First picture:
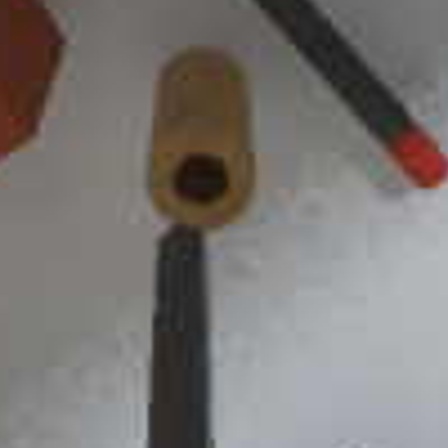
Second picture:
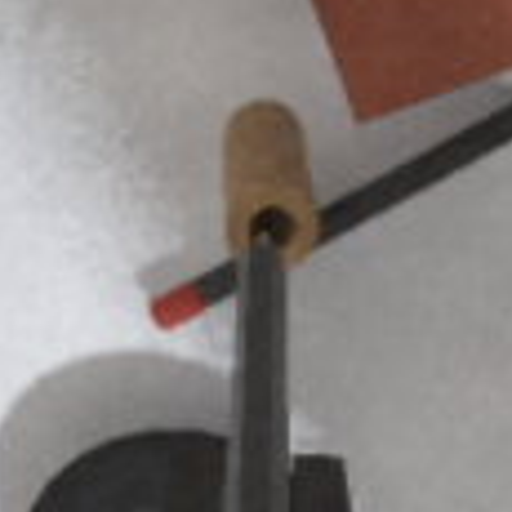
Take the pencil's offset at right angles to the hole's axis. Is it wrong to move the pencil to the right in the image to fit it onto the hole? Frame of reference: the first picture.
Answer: No
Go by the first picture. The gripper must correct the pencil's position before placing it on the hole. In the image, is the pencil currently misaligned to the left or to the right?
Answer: To the left
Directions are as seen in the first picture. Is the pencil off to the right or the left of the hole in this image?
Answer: The left
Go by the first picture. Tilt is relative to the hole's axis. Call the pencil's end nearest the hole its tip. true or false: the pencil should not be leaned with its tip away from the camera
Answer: false
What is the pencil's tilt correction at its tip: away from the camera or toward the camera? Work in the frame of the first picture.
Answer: The tip needs 2° away from the camera.
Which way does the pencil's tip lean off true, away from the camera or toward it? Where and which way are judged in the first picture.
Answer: Toward
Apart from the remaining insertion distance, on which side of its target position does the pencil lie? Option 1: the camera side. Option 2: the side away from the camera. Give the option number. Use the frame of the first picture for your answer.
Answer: 2
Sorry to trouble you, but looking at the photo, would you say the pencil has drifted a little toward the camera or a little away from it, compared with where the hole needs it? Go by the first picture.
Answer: away
